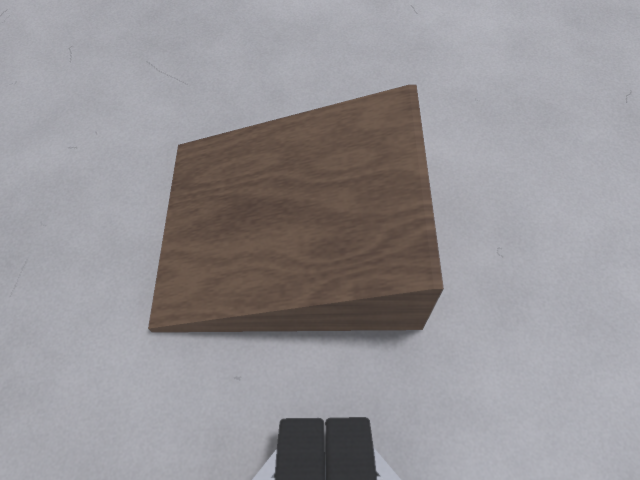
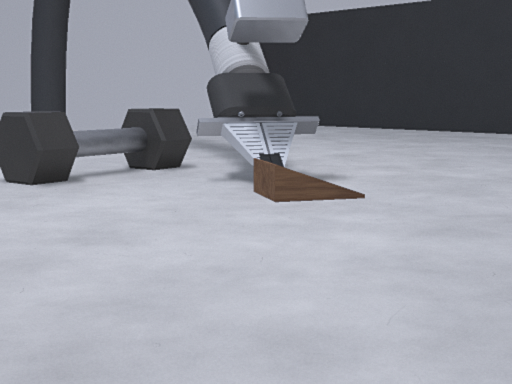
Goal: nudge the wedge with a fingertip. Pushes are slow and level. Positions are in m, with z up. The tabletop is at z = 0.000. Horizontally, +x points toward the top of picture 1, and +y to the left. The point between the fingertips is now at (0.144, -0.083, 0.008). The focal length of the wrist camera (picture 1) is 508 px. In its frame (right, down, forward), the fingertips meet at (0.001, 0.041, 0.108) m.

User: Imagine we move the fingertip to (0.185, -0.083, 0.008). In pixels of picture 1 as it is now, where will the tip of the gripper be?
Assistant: (323, 261)

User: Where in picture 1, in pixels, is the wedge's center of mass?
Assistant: (321, 214)

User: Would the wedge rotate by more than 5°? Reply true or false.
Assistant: false
